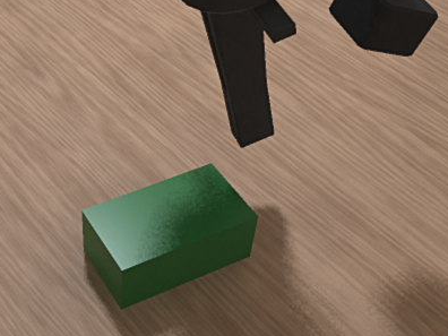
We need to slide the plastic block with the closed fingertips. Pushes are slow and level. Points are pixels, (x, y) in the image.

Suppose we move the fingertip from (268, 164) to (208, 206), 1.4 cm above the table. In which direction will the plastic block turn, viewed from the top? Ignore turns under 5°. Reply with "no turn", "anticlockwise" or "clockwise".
no turn
